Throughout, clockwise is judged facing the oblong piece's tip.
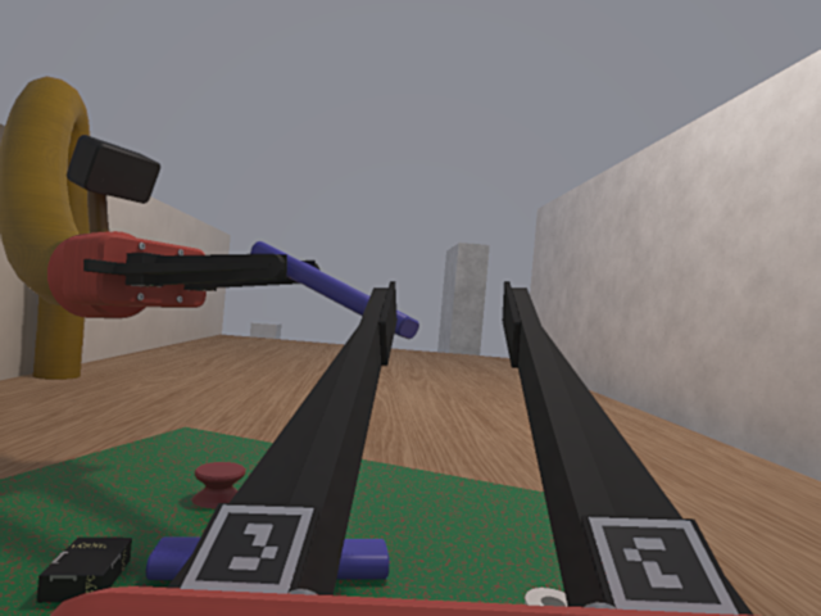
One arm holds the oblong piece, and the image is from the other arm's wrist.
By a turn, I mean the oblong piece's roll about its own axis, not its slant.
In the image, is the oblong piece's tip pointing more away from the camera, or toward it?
Toward

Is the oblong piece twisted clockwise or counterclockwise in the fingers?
Clockwise

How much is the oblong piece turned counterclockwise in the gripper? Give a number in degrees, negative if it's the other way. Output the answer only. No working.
-9.1
